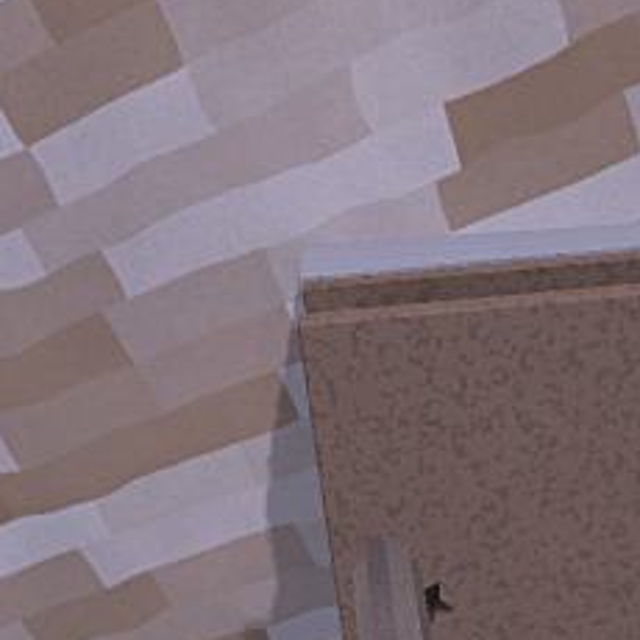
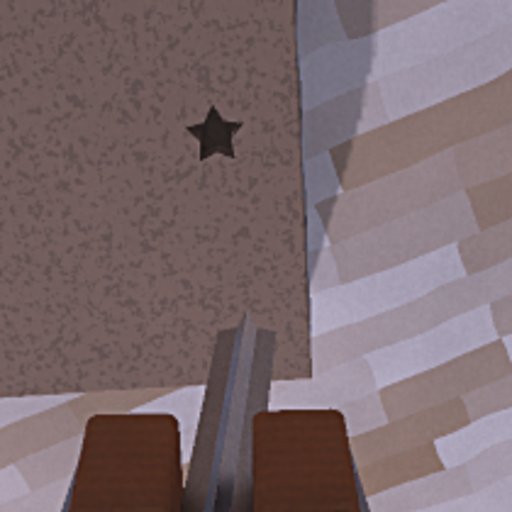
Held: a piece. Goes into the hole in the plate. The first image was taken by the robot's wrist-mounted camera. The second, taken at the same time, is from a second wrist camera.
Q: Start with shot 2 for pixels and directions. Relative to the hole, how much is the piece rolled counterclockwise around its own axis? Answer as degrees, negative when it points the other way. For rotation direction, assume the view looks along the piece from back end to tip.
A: -3

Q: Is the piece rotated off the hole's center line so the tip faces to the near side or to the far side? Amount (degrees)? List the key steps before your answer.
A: Tip at (247, 338)
30 mm back along its center line: (231, 440)
If it were straight, that would be at (244, 445)
The difference has a component of 3.5 px to the near side
At about 6.94 px/mm, that's 3.5 / 6.94 = 0.5 mm
Its back end leans asin(0.5 / 30) = 1° that way, so its tip points to the far side
=> Far side, 1 degree

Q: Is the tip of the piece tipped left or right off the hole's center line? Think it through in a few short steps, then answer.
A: Tip at (247, 338)
30 mm back along its center line: (231, 440)
If it were straight, that would be at (244, 445)
The difference has a component of 13.6 px left
At about 8.08 px/mm, that's 13.6 / 8.08 = 1.7 mm
Its back end leans asin(1.7 / 30) = 3° that way, so its tip points right
=> Right

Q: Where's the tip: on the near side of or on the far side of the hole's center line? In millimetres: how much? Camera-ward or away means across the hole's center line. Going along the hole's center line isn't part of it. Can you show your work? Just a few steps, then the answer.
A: Shot 2: tip at (247, 338), hole at (215, 135)
Shot 1: tip at (385, 556), hole at (424, 604)
Let g be the gap along the axis, d the offset away from shot 2's camera, and s the offset to the right in shot 2
s ≈ 6.9 mm
In shot 2 it looks 26.9 mm out along the axis: 0.28 g + 0.96 d - 0.07 s = 26.9
In shot 1 it looks -6.3 mm out along the axis: 0.47 g - 0.88 d - 0.1 s = -6.3
Solving: g = 26.8 mm, d = 20.7 mm
=> Far side, 20.7 mm
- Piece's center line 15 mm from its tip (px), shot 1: (393, 615)
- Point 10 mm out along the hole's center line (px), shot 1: (426, 637)
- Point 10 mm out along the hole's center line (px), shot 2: (212, 155)
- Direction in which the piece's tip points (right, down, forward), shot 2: [0.07, -0.57, 0.82]
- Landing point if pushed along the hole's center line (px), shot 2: (249, 266)
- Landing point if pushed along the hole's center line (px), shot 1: (385, 473)

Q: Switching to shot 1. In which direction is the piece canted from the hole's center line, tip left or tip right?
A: Left

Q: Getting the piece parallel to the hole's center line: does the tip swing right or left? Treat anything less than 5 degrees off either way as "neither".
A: neither
